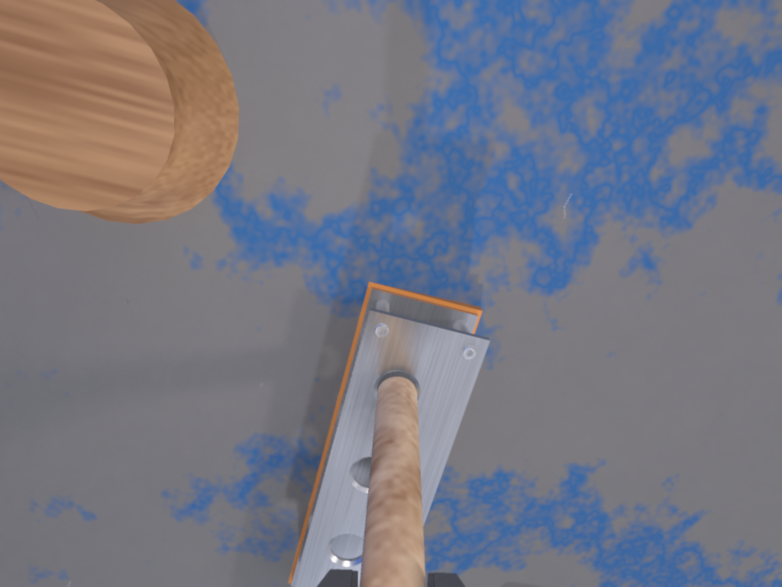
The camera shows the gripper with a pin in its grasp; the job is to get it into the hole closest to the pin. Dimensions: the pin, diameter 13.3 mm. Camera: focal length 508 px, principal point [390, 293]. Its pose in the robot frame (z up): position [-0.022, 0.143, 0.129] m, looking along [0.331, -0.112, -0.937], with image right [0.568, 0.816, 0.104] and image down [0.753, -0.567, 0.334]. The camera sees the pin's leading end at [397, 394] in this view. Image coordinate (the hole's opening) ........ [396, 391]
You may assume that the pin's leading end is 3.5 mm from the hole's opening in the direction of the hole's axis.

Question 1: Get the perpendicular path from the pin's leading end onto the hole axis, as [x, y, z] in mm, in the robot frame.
[0.6, -0.5, 0.0]

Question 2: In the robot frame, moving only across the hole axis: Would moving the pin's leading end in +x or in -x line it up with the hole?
+x

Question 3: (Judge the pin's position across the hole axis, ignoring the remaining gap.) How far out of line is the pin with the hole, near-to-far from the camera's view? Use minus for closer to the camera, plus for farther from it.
-1 mm

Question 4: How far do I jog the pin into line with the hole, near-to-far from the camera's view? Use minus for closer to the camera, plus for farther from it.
+1 mm

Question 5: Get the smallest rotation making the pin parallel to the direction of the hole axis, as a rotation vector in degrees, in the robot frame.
[-3, -1, 0]

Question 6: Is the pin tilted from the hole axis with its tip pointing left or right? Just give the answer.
Right

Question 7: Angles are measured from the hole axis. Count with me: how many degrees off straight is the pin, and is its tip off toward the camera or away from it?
2 degrees, toward the camera.

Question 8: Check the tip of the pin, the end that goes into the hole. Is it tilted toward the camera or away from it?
Toward the camera
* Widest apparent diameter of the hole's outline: 40 px
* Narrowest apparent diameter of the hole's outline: 35 px
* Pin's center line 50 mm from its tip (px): [394, 505]
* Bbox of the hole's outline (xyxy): [377, 373, 416, 408]
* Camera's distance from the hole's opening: 17.6 cm
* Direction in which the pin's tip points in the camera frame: [0.02, -0.35, 0.94]
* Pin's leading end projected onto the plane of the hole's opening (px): [397, 389]
